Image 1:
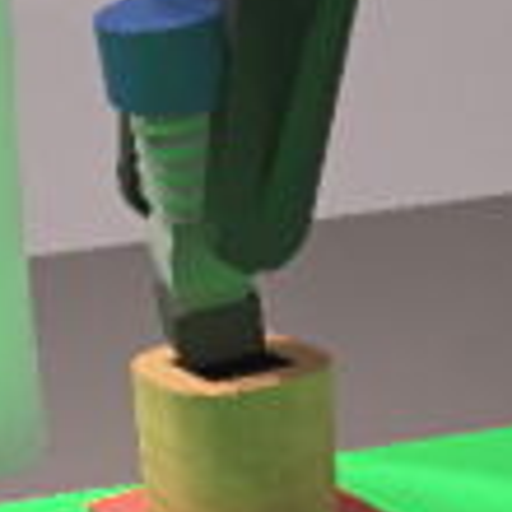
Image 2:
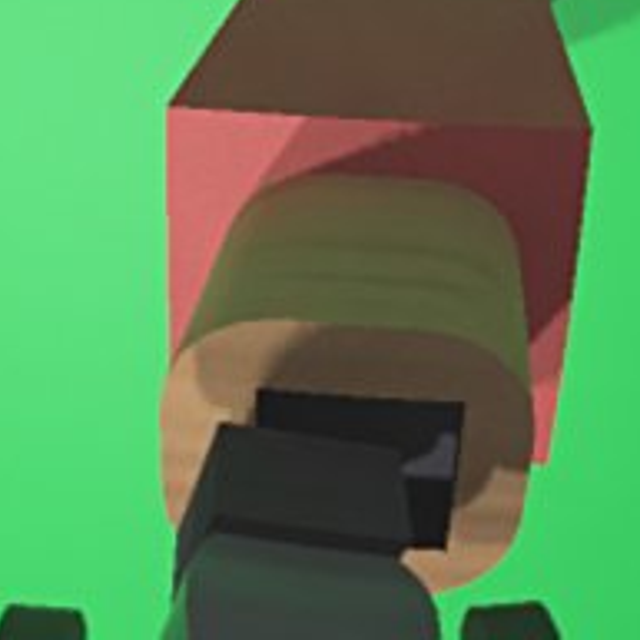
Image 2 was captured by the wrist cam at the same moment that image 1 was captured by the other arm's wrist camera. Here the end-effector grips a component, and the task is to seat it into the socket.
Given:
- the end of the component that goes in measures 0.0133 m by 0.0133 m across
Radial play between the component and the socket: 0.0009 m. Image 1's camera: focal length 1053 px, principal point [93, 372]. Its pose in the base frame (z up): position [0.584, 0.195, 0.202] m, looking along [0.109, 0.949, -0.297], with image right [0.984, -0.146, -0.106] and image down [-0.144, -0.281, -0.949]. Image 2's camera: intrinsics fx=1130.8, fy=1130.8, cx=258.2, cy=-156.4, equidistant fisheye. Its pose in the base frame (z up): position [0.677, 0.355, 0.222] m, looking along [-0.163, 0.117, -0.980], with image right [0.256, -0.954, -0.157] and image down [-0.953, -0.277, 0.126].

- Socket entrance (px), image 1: [231, 362]
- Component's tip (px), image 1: [212, 341]
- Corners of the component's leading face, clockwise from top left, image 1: [165, 334], [240, 315], [264, 349], [183, 369]
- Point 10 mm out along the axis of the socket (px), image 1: [226, 298]
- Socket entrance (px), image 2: [355, 474]
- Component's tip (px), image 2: [284, 490]
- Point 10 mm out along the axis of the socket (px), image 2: [342, 562]
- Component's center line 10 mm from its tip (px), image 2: [287, 595]
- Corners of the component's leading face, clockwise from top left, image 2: [221, 420], [393, 448], [340, 549], [181, 525]
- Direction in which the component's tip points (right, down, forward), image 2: [0.00, -0.29, 0.96]
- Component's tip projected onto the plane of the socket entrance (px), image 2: [288, 471]
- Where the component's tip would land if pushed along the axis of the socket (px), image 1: [214, 355]
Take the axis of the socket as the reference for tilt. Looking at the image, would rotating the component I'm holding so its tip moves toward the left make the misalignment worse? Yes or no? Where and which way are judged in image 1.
No
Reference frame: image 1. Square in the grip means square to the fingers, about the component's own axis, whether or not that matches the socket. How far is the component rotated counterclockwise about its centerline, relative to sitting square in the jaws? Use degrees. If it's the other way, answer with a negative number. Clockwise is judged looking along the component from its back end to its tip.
-15
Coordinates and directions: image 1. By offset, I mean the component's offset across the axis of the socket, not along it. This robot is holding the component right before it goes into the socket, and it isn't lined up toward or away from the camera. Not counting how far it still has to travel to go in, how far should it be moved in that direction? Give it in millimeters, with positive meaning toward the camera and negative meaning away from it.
+4.3 mm
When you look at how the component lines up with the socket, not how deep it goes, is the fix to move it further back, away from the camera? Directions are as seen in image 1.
No
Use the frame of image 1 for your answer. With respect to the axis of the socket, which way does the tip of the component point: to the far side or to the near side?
Far side
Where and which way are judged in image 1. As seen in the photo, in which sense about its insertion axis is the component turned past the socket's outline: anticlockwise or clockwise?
clockwise
